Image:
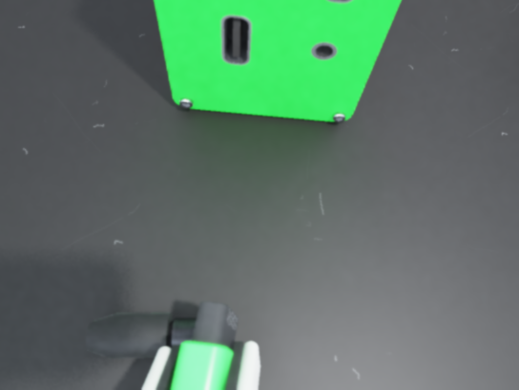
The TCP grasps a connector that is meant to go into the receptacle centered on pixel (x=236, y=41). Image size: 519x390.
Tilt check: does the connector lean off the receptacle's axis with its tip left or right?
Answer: Right
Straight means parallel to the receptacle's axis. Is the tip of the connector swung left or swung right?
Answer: It's swung right.
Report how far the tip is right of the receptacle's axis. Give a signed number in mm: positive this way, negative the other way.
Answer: 3.9
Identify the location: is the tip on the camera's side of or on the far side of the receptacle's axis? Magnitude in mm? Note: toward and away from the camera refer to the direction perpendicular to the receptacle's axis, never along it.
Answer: Far side, 14.4 mm
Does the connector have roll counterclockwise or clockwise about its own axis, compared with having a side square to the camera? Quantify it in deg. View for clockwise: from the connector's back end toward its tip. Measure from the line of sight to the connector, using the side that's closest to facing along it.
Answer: Counterclockwise, 13°
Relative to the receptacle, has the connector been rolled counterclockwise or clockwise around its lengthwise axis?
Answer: Counterclockwise
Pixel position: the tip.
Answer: (220, 310)
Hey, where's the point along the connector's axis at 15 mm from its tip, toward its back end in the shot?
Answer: (209, 369)
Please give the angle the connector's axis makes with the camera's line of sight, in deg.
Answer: 81°
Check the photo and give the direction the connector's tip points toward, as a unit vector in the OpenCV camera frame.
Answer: [0.12, -0.87, 0.48]
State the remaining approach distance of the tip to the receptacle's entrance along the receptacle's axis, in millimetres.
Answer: 83.4 mm
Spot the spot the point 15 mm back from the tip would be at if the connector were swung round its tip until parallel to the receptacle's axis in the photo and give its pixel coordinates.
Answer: (214, 370)
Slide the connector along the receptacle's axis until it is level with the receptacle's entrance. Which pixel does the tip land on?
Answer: (244, 70)
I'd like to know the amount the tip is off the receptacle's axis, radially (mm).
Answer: 15.0 mm
